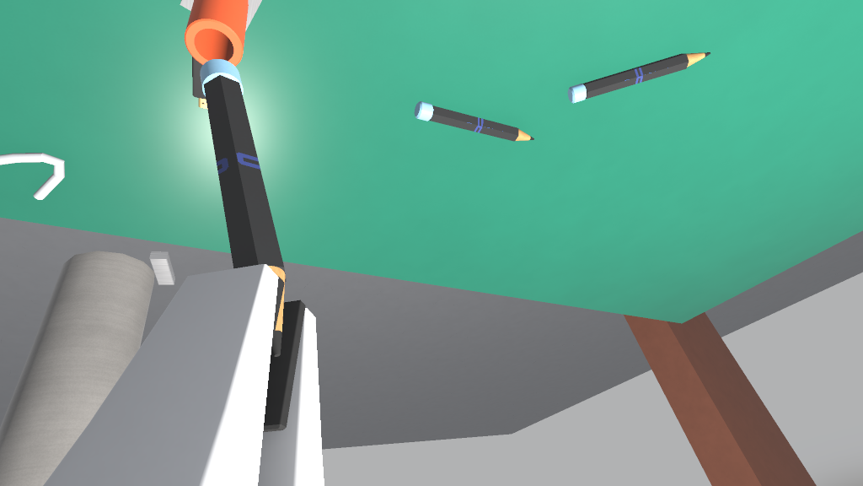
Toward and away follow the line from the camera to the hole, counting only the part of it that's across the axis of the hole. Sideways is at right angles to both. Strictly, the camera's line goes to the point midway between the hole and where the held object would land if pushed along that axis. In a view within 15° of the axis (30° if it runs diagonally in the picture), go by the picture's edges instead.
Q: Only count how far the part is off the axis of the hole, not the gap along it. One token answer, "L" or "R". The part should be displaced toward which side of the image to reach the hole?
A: L

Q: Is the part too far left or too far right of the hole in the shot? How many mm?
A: Right, 2.6 mm

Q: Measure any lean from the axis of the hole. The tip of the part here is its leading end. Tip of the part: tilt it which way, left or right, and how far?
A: 10.1° to the right

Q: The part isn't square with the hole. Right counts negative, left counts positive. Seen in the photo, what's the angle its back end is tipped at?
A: -10.1°

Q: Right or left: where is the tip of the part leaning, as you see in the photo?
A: left
